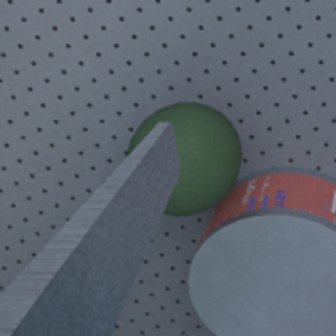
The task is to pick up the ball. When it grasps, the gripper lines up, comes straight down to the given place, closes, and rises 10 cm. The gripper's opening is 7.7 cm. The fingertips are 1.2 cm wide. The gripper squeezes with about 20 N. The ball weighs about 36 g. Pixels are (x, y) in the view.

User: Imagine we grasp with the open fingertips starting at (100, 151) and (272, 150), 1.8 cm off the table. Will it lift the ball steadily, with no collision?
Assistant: Yes.
